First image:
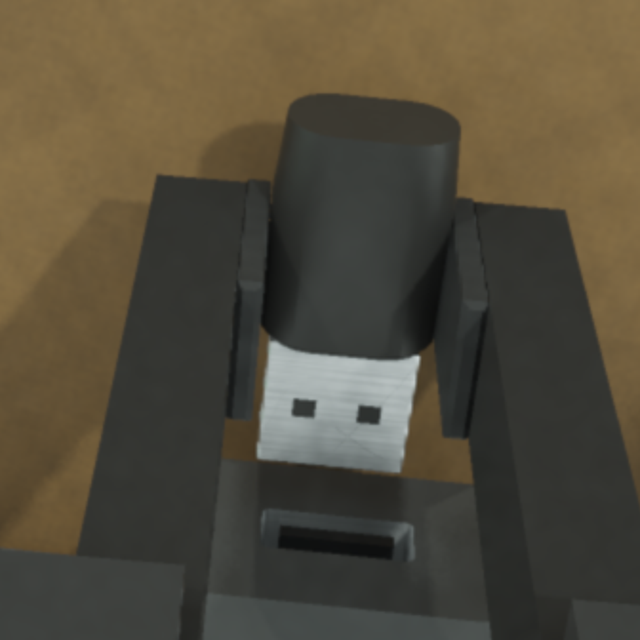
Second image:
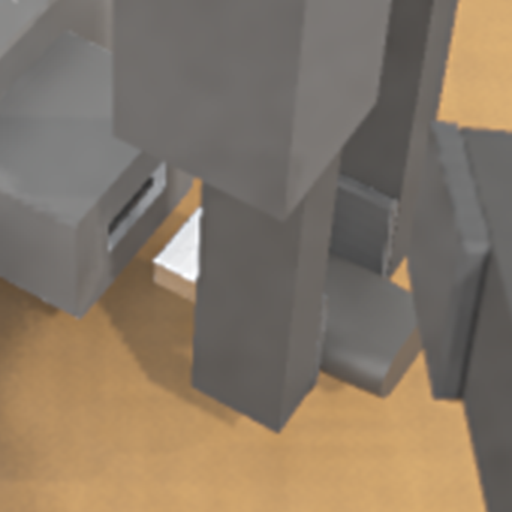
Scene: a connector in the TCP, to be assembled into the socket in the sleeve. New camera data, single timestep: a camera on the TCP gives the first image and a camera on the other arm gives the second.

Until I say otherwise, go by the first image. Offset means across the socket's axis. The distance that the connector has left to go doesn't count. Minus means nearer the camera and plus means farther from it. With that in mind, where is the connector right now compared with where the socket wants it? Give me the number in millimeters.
+3.8 mm
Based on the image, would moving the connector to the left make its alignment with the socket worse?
Yes
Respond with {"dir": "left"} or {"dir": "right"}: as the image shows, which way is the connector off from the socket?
{"dir": "left"}
